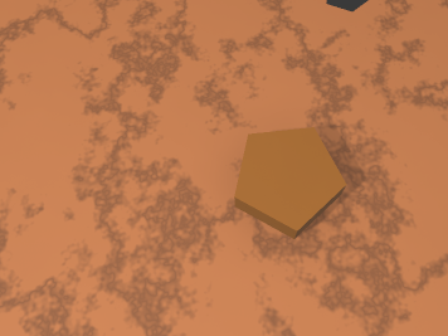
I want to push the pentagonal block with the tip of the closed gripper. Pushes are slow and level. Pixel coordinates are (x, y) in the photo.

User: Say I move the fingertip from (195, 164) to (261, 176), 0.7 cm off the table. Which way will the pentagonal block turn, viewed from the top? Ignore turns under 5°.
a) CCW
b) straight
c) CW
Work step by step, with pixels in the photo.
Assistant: In the photo, it goes mostly right.
The center of mass is at (286, 179).
The push's line passes through the center of mass.
Pushing right, through the center of mass, slides it with almost no turn.
Answer: b
